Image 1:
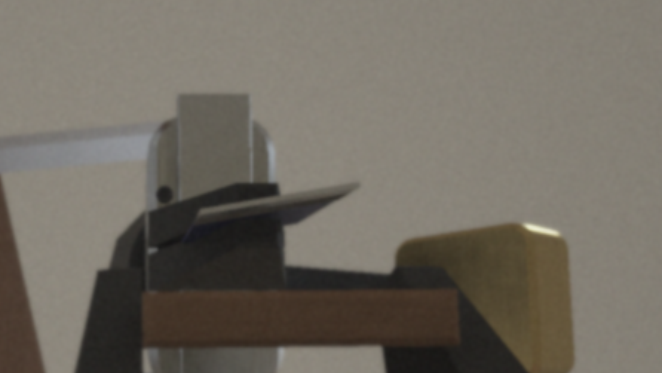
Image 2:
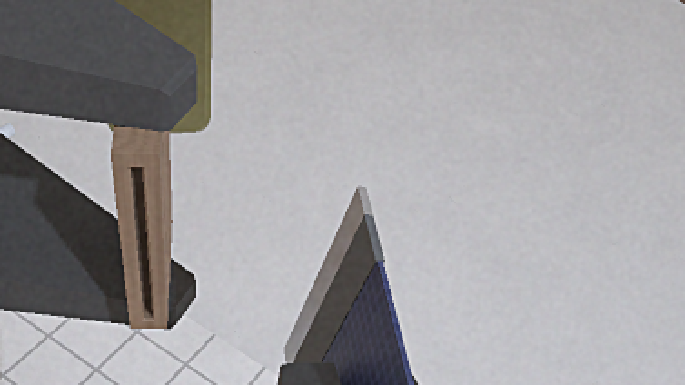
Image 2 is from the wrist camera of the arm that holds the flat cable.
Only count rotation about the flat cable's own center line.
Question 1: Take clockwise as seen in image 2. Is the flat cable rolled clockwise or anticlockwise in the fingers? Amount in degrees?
Clockwise, 10°
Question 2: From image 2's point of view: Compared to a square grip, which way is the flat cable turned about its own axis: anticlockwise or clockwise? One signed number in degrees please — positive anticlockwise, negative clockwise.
-10
